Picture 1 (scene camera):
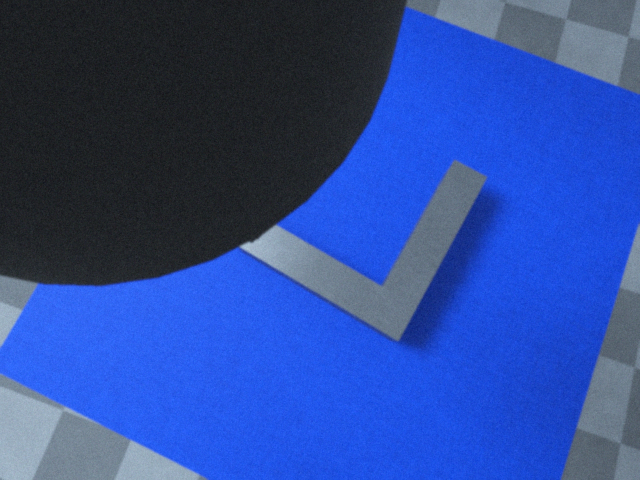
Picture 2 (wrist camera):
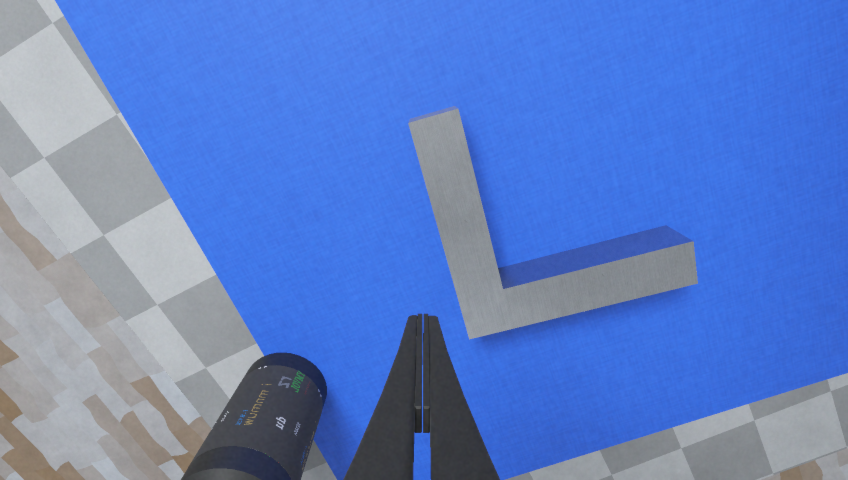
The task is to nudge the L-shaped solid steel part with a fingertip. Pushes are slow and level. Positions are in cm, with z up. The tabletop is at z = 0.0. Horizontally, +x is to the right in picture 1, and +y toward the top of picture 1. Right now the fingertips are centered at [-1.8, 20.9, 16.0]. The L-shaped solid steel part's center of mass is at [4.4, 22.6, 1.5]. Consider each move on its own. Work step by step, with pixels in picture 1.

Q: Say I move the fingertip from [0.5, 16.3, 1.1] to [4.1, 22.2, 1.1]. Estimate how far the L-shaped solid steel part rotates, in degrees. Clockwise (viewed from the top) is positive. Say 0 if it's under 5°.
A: Center of mass: [373, 258]
Path: [317, 349] to [368, 265]
The line of the push goes through the center of mass.
That leaves almost no lever to turn it.
Answer: 0

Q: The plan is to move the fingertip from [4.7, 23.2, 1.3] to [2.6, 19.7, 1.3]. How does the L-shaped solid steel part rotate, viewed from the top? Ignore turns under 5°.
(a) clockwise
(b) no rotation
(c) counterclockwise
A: Center of mass: [373, 258]
Path: [377, 250] to [348, 300]
Looking along the push, its line passes 0.1 cm right of the center of mass.
That leaves almost no lever to turn it.
Answer: b

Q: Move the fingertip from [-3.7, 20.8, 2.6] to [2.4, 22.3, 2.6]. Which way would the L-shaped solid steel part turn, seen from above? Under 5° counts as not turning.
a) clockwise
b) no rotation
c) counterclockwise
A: Center of mass: [373, 258]
Path: [255, 280] to [345, 260]
Looking along the push, its line passes 0.1 cm left of the center of mass.
The fingertip meets that side 46° from head-on, so it slides along it, and the force ends up left of the center of mass.
That turns it clockwise.
Answer: a

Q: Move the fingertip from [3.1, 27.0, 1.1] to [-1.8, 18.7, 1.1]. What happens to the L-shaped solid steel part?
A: Center of mass: [373, 258]
Path: [353, 201] to [284, 314]
Looking along the push, its line passes 3.4 cm right of the center of mass.
Pushing on the right turns it counterclockwise.
Answer: It slides, and turns counterclockwise by about 30° (seen from above).

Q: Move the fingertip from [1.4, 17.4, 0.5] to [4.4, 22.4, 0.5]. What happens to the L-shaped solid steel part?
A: Center of mass: [373, 258]
Path: [330, 333] to [371, 262]
The line of the push goes through the center of mass.
That leaves almost no lever to turn it.
Answer: It slides along with almost no turn.

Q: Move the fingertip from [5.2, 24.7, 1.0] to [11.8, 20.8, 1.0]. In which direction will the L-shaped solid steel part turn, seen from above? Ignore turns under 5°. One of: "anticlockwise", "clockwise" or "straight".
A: Center of mass: [373, 258]
Path: [383, 230] to [478, 284]
Looking along the push, its line passes 2.3 cm left of the center of mass.
Pushing on the left turns it clockwise.
Answer: clockwise

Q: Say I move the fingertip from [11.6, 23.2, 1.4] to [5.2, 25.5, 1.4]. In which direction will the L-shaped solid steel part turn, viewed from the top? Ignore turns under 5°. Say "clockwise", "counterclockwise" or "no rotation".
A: Center of mass: [373, 258]
Path: [474, 250] to [383, 218]
Looking along the push, its line passes 3.1 cm right of the center of mass.
Pushing on the right turns it counterclockwise.
Answer: counterclockwise

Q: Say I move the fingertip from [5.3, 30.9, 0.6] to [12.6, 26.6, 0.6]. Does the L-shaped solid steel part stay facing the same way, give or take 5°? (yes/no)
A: Center of mass: [373, 258]
Path: [381, 153] to [480, 207]
Looking along the push, its line passes 7.7 cm left of the center of mass.
Pushing on the left turns it clockwise.
Answer: no
